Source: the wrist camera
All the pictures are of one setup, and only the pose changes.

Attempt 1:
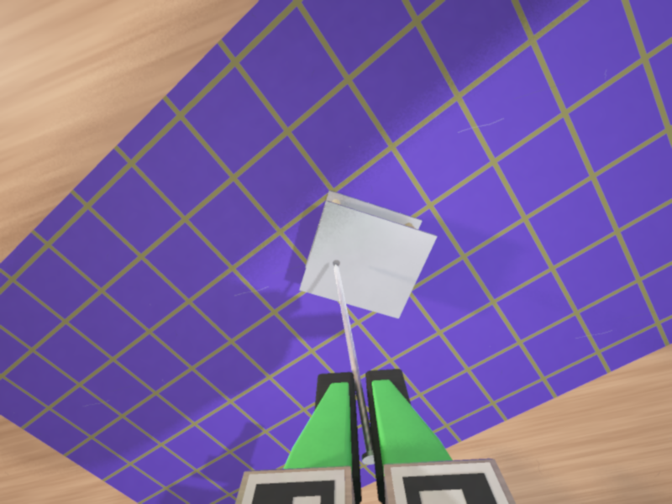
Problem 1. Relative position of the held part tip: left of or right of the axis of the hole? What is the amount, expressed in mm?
0.3 mm left
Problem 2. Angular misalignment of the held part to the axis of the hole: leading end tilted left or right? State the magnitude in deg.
7.3° left
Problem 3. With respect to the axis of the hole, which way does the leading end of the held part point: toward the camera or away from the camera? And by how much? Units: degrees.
12.1° toward
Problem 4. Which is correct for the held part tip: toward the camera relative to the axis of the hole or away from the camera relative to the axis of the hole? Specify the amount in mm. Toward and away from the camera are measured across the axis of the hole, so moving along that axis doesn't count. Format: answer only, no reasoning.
2.5 mm toward

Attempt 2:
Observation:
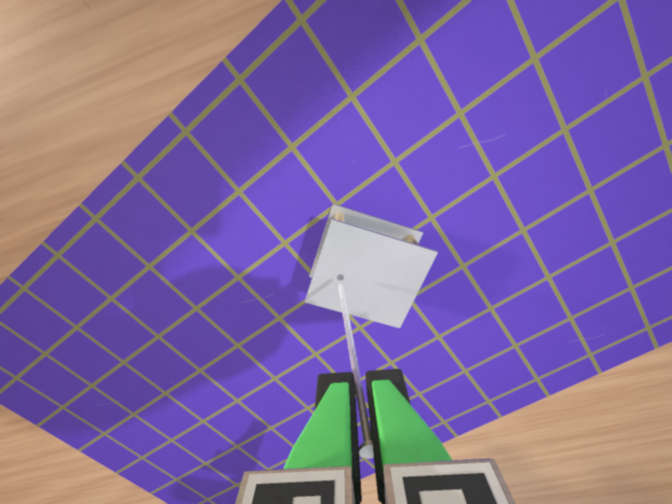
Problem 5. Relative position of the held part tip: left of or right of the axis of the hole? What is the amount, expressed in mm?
0.1 mm left
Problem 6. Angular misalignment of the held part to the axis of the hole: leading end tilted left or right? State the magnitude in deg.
4.7° left
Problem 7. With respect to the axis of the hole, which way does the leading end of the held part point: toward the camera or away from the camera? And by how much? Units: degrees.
0.2° away
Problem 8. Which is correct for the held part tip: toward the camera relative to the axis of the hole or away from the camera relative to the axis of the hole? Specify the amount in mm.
1.4 mm toward
